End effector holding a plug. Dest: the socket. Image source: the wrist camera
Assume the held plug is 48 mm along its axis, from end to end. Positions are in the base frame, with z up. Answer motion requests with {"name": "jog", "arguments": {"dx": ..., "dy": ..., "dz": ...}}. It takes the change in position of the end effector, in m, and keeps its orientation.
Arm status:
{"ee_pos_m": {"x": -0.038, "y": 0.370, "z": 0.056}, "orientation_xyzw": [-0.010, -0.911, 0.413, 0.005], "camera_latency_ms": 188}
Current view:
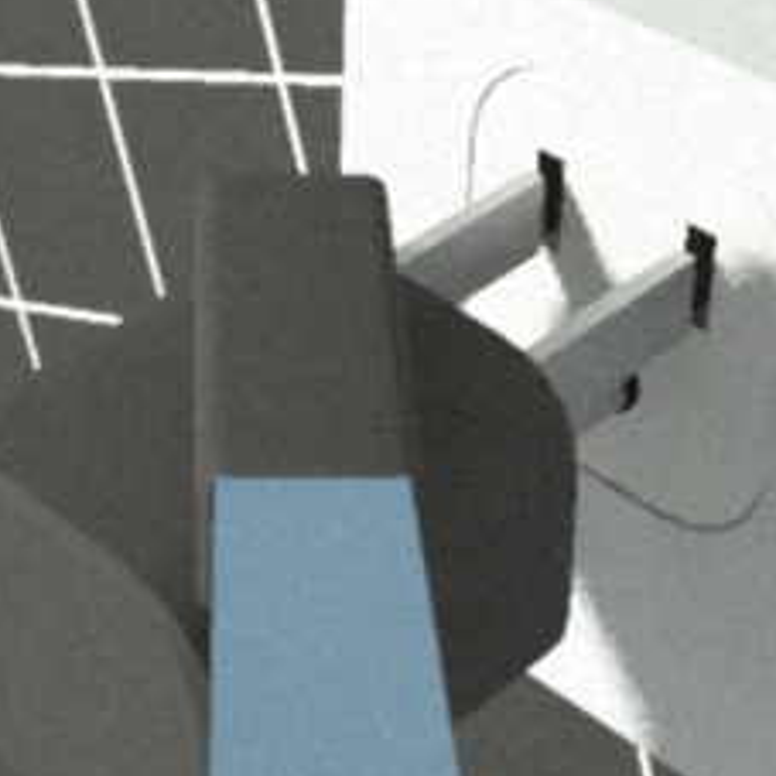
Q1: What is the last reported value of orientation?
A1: [-0.010, -0.911, 0.413, 0.005]
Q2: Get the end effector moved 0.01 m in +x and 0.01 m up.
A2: {"name": "jog", "arguments": {"dx": 0.010, "dy": 0.000, "dz": 0.010}}
